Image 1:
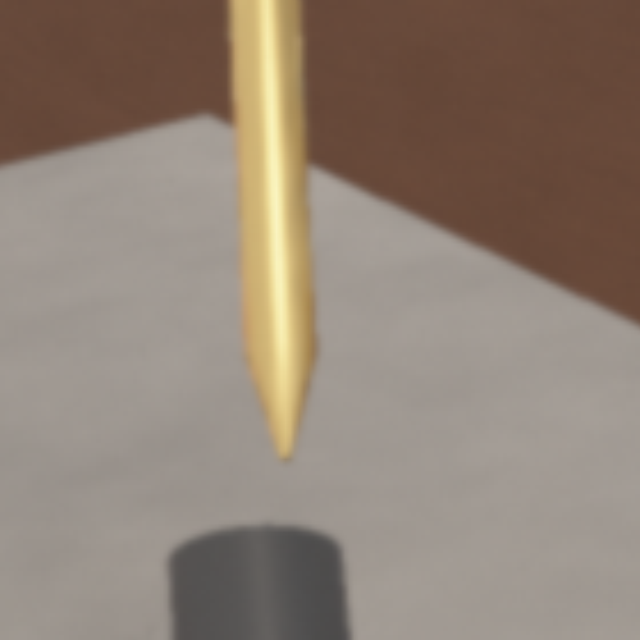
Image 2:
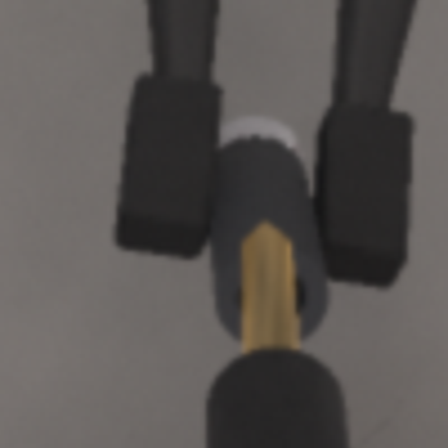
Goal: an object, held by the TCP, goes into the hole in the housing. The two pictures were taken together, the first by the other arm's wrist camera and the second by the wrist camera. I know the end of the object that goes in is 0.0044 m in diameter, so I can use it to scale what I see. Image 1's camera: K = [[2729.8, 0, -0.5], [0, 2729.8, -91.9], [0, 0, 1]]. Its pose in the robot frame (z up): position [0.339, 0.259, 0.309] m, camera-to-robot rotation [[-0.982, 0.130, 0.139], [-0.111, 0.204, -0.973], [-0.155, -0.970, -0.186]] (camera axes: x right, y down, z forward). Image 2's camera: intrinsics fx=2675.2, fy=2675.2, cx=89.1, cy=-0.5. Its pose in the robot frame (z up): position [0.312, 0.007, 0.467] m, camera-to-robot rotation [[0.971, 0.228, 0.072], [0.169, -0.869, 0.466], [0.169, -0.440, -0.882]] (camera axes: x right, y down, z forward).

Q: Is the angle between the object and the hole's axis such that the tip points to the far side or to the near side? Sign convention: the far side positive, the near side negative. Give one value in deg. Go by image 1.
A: 2
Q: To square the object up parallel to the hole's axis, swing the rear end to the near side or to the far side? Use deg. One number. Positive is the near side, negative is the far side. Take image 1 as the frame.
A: -2
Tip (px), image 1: (285, 460)
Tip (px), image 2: (265, 224)
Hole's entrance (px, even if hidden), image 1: (254, 558)
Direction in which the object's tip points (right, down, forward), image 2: [0.04, -0.28, 0.96]
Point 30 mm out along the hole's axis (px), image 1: (218, 135)
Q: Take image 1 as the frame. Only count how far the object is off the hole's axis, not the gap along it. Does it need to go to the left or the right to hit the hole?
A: left
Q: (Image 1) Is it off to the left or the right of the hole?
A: right
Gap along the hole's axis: 0.0027 m
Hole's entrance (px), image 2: (271, 298)
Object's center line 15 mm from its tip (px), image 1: (275, 231)
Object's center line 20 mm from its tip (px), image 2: (269, 309)
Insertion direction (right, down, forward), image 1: [0.03, 0.82, -0.57]
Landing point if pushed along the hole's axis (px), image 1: (289, 502)
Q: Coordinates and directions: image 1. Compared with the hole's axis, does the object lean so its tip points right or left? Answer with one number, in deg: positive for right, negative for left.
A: -3
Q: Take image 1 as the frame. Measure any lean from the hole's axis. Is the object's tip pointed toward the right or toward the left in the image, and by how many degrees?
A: Toward the left, 3°
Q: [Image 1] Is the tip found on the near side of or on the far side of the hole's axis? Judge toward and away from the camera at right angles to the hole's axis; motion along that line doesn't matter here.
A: Near side
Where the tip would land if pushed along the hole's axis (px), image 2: (263, 213)
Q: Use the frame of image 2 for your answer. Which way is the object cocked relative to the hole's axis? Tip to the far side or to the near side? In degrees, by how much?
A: Far side, 3 degrees
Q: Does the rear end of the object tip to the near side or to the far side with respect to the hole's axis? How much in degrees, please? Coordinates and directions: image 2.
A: Near side, 3 degrees
